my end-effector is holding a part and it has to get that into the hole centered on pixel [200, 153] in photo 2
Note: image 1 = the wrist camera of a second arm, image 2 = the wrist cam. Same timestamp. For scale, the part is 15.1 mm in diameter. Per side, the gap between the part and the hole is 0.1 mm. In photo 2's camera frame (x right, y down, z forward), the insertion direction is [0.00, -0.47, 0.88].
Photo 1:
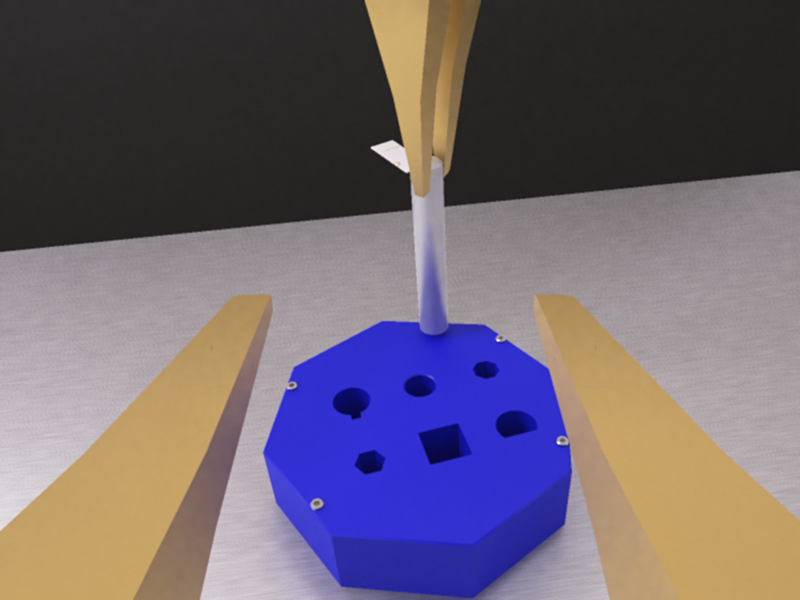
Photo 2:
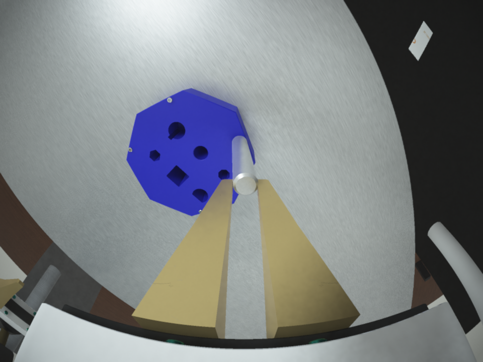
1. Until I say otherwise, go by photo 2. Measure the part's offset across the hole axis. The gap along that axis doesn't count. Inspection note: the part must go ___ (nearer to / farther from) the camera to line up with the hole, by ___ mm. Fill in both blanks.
Farther from, 24 mm
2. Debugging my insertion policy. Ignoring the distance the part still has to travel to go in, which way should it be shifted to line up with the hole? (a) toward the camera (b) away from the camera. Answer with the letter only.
b
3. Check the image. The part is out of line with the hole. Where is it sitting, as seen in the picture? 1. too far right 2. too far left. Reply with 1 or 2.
1
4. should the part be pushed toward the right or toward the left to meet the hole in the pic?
toward the left
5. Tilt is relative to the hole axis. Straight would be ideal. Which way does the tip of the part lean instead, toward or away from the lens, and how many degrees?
Away from the lens, 3°
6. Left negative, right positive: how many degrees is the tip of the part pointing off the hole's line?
-2°
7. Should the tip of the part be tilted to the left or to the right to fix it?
The tip should be tilted to the right.
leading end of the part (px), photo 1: (434, 328)
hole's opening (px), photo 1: (419, 385)
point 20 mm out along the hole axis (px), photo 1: (418, 354)
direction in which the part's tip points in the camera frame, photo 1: [0.07, 0.83, 0.55]
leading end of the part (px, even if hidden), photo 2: (239, 142)
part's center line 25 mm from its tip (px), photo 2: (240, 150)
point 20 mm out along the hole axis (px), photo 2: (196, 160)
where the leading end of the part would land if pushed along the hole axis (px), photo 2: (239, 142)
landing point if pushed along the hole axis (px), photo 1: (434, 330)
